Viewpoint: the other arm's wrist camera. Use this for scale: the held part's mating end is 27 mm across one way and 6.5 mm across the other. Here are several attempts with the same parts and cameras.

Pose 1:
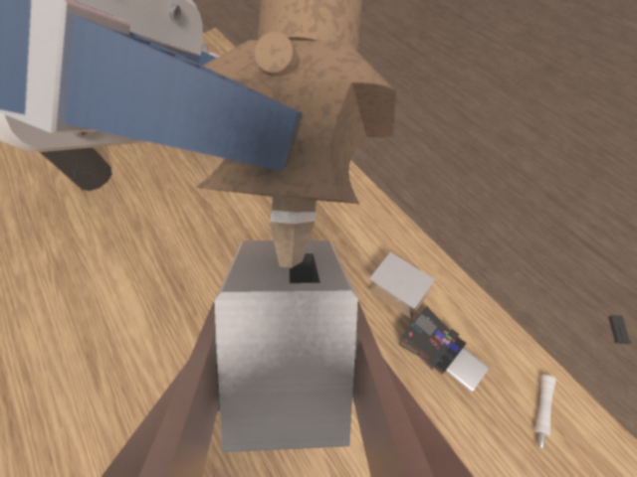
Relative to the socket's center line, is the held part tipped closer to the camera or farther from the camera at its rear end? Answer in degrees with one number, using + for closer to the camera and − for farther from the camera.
-8.9
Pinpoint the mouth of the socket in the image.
(302, 266)
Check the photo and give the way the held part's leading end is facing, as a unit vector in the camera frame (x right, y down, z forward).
[-0.08, 0.99, 0.09]
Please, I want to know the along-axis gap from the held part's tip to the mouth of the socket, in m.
0.0025 m

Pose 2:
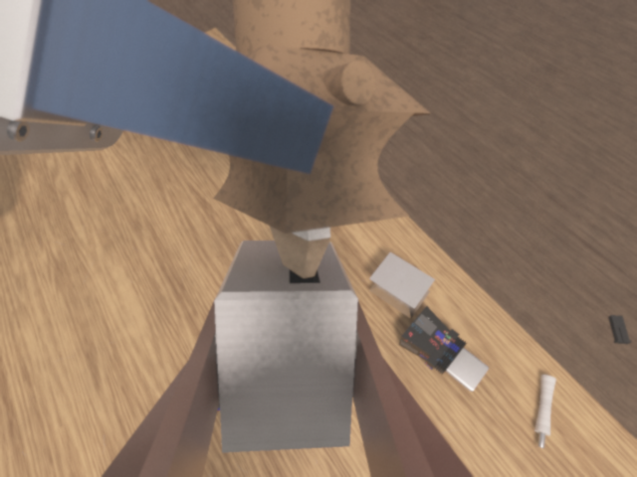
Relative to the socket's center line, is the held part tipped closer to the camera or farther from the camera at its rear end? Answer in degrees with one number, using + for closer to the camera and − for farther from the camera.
0.2
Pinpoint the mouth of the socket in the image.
(302, 266)
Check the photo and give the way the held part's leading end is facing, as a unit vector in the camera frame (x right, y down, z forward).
[0.01, 0.97, 0.25]
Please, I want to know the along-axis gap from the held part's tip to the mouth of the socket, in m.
0.0003 m

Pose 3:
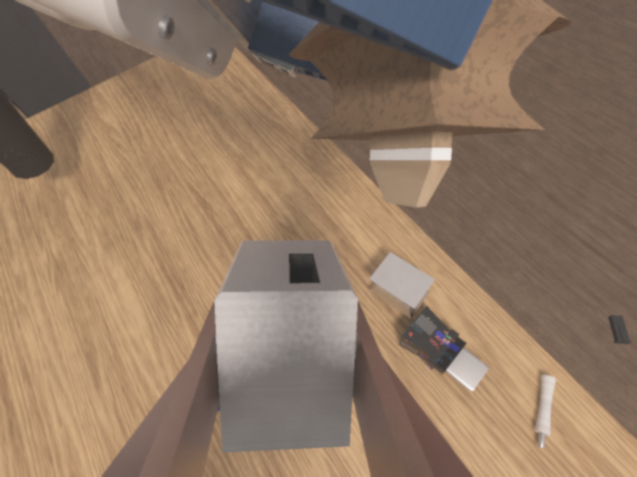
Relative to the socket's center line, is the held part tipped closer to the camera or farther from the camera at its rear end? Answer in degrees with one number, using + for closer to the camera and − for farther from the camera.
-2.2
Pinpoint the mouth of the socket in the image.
(302, 266)
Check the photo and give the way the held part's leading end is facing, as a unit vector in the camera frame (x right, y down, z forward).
[0.00, 0.98, 0.21]
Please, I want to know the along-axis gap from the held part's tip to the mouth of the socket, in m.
0.0208 m

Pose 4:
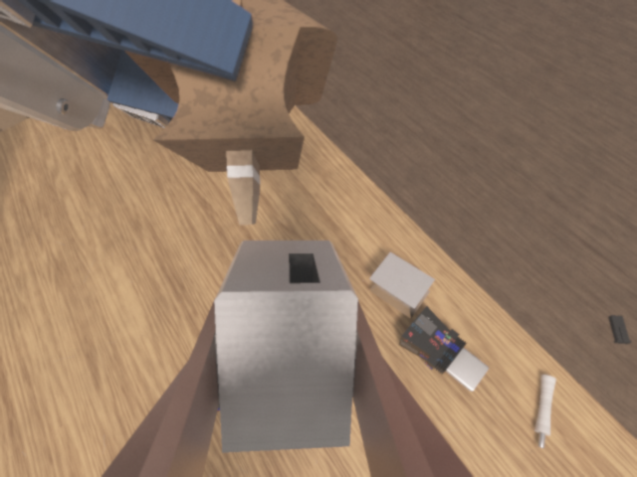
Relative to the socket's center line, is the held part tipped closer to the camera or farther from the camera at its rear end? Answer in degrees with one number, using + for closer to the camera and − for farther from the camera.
-11.2
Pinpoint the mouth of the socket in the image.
(302, 266)
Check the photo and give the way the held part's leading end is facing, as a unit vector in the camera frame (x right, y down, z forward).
[0.04, 1.00, 0.06]
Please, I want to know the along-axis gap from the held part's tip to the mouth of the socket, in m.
0.0133 m

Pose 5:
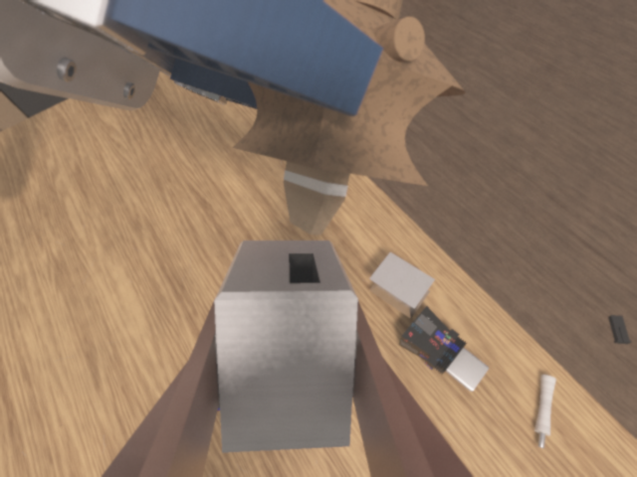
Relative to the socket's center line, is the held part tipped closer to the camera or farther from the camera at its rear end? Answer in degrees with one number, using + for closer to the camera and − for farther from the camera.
-1.2
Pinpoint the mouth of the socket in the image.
(302, 266)
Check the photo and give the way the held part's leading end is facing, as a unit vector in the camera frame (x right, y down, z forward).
[-0.17, 0.96, 0.22]
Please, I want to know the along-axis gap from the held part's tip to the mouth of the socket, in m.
0.0123 m

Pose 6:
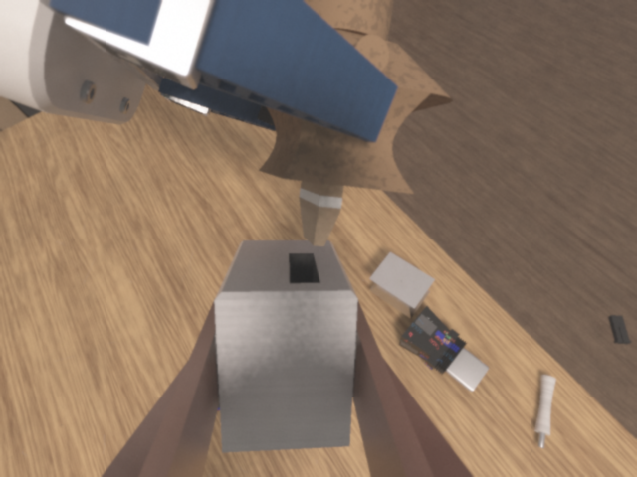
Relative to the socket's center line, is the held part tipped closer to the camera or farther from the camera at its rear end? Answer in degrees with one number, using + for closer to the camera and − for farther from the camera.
-3.8
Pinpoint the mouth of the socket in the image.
(302, 266)
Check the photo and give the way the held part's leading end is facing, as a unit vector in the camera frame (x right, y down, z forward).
[-0.12, 0.98, 0.18]
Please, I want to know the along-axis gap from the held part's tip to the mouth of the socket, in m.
0.0071 m

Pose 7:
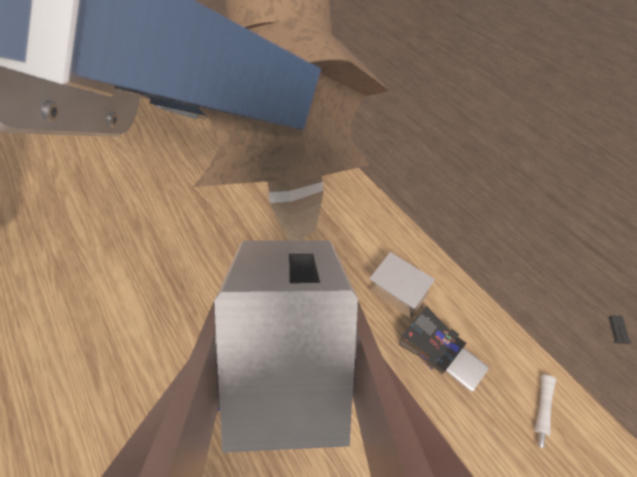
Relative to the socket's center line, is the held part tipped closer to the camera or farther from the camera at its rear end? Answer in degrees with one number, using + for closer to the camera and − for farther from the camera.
-2.3
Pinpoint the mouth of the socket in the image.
(302, 266)
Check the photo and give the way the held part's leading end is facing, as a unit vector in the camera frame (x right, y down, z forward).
[0.09, 0.97, 0.21]
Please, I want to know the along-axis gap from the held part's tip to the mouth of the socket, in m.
0.0086 m

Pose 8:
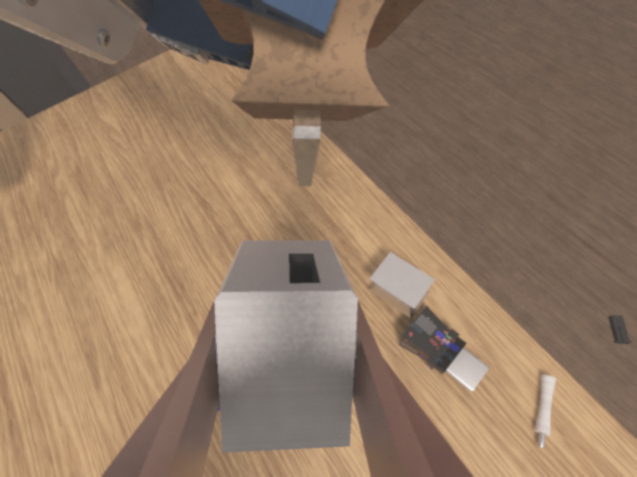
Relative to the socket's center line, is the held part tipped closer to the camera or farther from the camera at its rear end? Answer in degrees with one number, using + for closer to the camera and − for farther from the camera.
0.0
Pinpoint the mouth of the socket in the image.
(302, 266)
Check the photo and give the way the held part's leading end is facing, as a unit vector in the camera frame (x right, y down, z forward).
[-0.02, 0.97, 0.25]
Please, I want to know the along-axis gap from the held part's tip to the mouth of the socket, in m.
0.0259 m
